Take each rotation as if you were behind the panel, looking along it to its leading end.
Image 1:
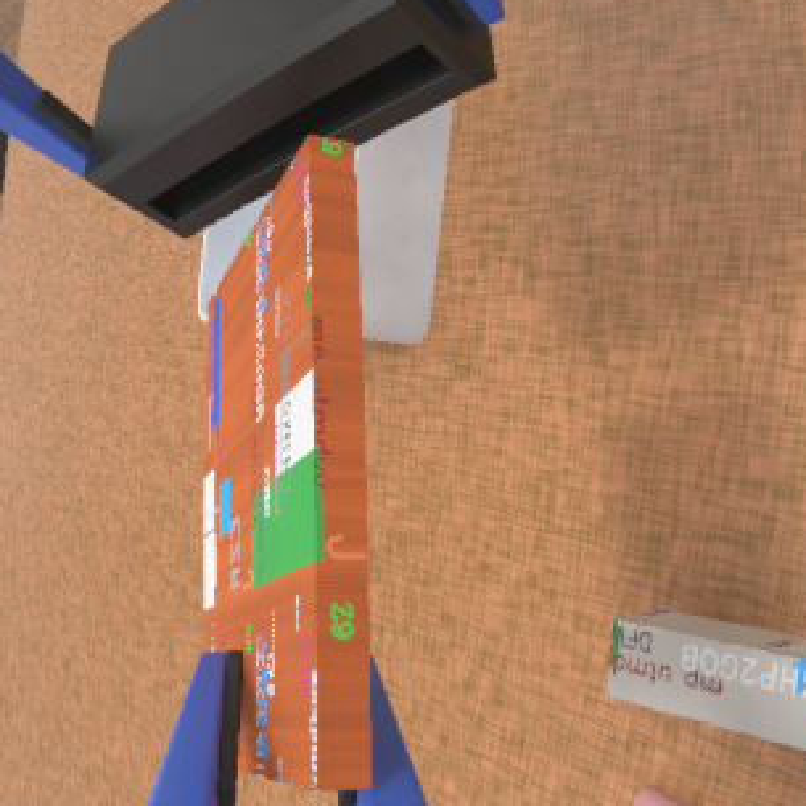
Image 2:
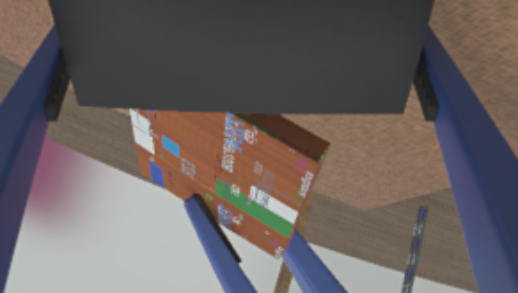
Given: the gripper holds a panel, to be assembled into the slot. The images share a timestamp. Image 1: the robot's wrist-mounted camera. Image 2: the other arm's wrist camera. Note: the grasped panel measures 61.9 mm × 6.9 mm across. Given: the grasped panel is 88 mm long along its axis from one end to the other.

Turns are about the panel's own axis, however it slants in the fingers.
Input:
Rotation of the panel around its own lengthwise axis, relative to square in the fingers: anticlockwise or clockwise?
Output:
clockwise
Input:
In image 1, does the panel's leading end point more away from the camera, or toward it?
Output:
away
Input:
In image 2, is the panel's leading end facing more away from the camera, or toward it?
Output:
toward
